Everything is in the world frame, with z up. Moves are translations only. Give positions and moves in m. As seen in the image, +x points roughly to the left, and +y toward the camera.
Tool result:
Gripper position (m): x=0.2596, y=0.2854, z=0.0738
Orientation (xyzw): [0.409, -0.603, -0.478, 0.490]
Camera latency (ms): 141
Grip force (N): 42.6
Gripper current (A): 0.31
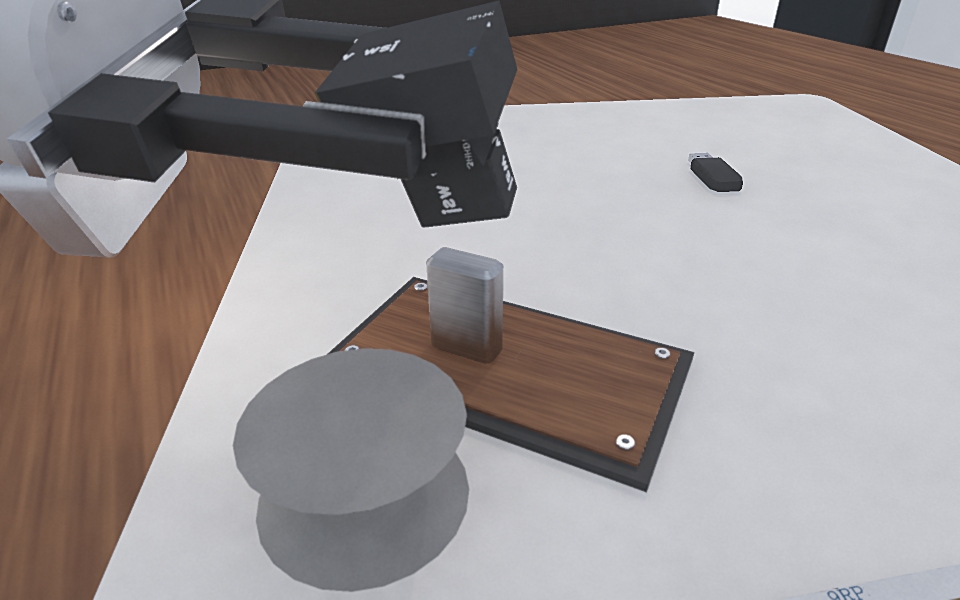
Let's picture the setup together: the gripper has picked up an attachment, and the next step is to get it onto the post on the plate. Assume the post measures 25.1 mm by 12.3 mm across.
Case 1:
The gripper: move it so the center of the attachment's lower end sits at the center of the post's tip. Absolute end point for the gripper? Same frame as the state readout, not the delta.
x=0.2613, y=0.2906, z=0.0579
